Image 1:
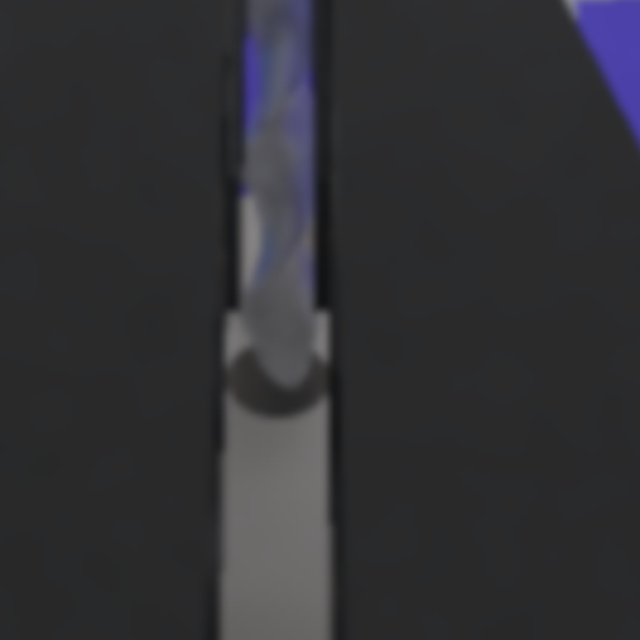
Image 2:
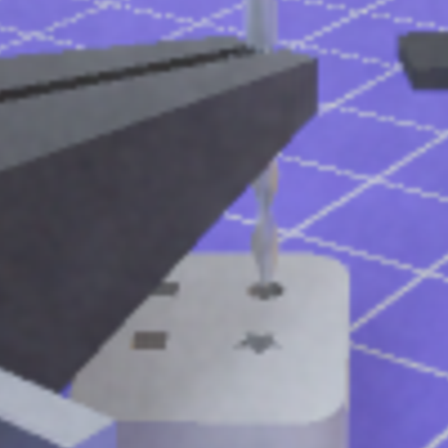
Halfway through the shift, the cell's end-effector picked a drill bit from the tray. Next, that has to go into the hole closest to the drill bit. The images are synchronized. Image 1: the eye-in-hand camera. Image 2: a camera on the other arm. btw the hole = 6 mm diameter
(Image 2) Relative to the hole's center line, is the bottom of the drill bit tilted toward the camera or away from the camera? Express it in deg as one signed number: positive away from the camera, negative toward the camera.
0
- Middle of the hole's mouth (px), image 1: [277, 378]
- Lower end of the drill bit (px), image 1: [277, 360]
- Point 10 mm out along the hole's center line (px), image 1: [278, 257]
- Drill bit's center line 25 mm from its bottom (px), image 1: [279, 33]
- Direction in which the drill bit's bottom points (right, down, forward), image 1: [0.00, 0.77, 0.64]
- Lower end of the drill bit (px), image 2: [265, 281]
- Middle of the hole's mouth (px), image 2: [265, 290]
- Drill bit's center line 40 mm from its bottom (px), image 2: [261, 42]
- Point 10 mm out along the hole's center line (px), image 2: [264, 233]
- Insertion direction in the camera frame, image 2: [0.02, 0.92, 0.38]
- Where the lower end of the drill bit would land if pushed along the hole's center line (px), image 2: [265, 290]
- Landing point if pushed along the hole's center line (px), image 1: [277, 378]
